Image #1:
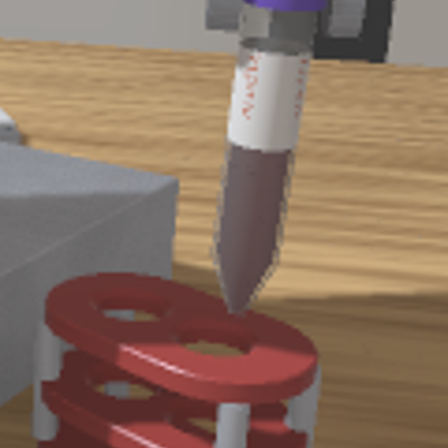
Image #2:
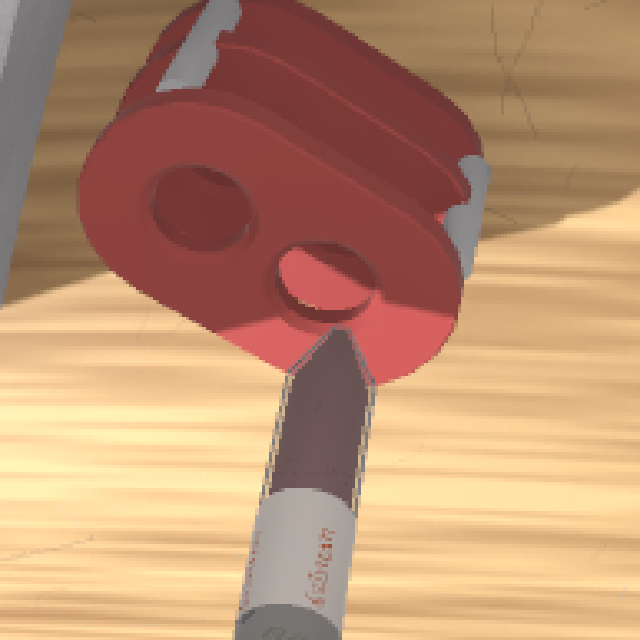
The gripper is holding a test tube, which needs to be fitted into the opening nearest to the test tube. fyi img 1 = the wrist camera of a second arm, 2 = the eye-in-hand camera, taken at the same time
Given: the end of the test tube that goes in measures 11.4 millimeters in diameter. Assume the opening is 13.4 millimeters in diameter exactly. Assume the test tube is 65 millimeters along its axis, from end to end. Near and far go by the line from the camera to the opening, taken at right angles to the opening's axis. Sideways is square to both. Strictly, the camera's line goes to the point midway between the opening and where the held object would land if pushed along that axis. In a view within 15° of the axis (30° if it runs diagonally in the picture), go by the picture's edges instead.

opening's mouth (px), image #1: (214, 337)
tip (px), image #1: (236, 311)
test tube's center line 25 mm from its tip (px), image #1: (255, 178)
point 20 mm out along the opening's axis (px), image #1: (224, 231)
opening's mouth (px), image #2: (323, 289)
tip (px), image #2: (340, 332)
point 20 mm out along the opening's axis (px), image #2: (294, 388)
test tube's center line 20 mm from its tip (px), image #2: (319, 444)
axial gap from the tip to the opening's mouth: 0.6 cm
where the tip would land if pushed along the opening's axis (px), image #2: (348, 303)
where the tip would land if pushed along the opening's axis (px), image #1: (233, 344)
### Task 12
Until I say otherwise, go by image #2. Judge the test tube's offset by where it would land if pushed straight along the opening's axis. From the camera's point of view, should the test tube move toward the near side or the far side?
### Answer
Toward the near side.
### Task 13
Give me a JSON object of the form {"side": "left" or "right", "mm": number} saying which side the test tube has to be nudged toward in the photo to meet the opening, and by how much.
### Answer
{"side": "left", "mm": 4}
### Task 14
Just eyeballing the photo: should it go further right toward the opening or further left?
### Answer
It should go further left.
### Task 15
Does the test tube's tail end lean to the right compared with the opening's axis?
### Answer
yes
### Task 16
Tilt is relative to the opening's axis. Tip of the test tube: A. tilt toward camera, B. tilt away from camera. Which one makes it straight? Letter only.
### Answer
B
